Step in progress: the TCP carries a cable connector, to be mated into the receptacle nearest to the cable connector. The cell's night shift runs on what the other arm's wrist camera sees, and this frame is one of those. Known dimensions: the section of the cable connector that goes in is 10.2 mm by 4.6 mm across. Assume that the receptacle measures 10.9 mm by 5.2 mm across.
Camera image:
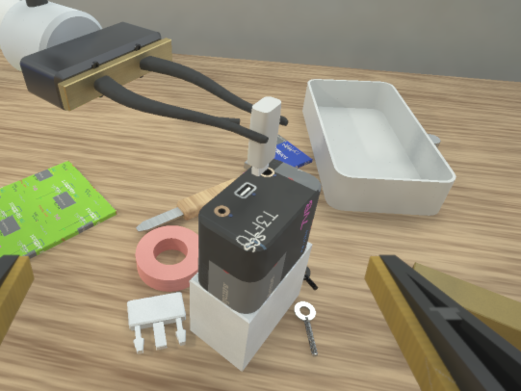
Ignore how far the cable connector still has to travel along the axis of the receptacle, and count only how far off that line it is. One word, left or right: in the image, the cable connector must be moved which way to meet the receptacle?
left
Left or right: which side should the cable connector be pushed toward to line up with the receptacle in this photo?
left
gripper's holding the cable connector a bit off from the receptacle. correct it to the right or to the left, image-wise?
to the left
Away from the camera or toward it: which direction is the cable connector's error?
Away from the camera.
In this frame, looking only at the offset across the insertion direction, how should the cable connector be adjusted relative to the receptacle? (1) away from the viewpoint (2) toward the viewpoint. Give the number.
2
